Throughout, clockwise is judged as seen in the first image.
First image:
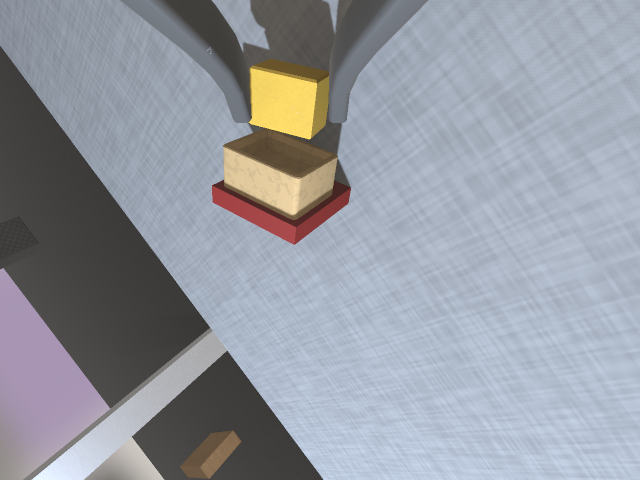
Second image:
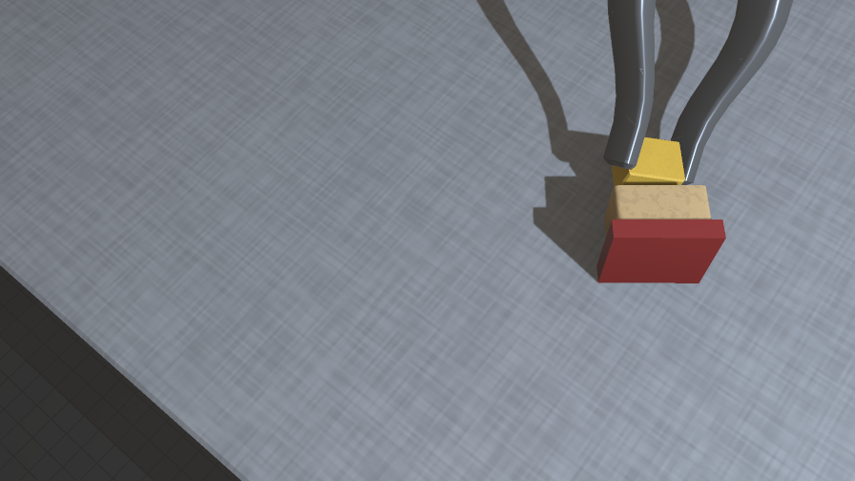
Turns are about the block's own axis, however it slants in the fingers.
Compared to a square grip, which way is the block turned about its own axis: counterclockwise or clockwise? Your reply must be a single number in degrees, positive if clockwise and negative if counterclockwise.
20
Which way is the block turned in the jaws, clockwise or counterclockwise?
Clockwise
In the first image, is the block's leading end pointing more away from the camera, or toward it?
Away
